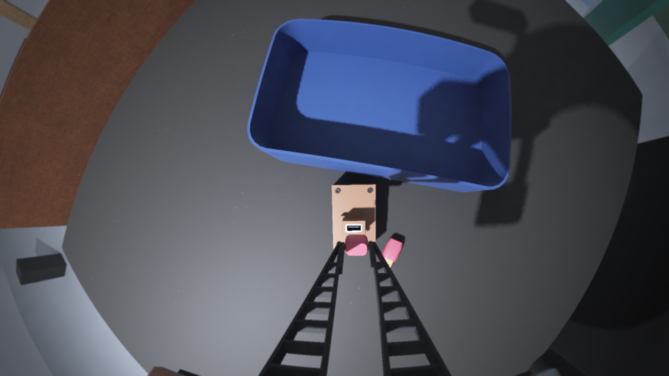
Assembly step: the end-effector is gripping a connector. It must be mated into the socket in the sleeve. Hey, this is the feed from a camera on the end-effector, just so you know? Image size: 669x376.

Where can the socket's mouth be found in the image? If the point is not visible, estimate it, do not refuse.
x=353, y=228
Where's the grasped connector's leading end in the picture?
x=356, y=236
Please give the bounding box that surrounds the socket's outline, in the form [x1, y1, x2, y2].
[346, 225, 361, 231]
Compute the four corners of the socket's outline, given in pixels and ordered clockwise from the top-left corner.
x=346, y=225, x=361, y=225, x=361, y=230, x=346, y=231
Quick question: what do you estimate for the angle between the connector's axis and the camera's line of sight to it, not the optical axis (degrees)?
15 degrees
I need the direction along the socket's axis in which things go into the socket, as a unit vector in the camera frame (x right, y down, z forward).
[0.08, -0.07, 0.99]
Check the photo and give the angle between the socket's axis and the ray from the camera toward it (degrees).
13 degrees
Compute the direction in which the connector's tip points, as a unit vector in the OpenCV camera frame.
[0.08, -0.07, 0.99]
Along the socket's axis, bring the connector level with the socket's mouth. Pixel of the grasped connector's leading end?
x=356, y=229
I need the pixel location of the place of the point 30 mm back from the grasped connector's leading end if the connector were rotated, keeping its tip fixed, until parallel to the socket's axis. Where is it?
x=356, y=248
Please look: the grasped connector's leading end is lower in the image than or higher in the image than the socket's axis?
lower
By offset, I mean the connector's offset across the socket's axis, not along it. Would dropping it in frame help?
No
